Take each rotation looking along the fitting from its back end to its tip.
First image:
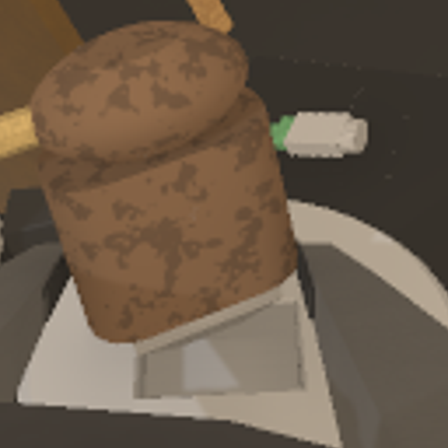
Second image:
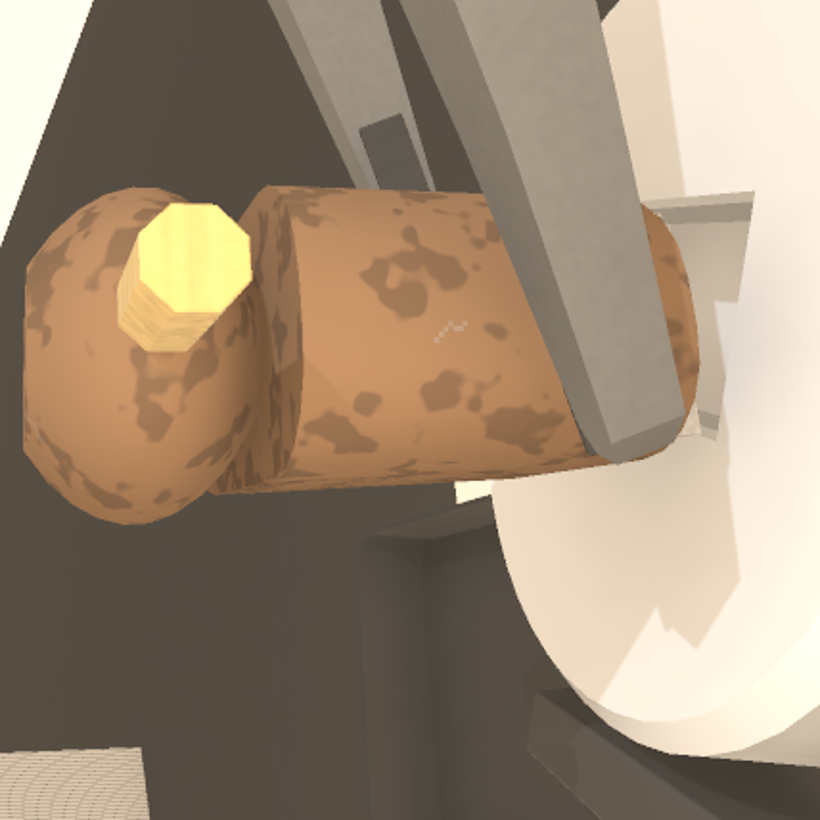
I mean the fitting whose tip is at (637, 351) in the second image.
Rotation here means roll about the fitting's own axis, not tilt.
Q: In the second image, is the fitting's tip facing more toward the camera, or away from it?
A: Away

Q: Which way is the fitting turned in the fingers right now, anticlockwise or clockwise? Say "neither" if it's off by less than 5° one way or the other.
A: Anticlockwise

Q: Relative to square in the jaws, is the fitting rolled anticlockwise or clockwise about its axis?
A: Anticlockwise
